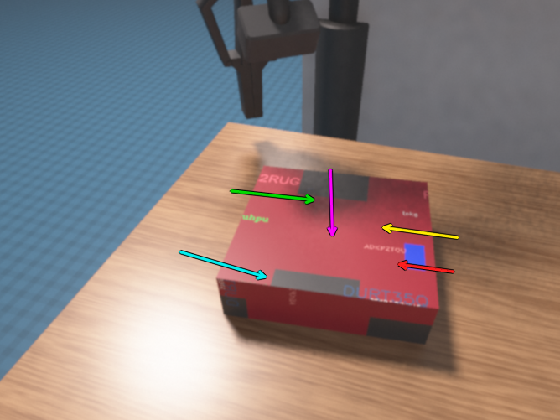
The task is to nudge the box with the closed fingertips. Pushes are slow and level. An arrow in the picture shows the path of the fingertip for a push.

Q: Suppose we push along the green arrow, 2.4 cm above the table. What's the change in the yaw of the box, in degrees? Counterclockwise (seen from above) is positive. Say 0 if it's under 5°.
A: -22
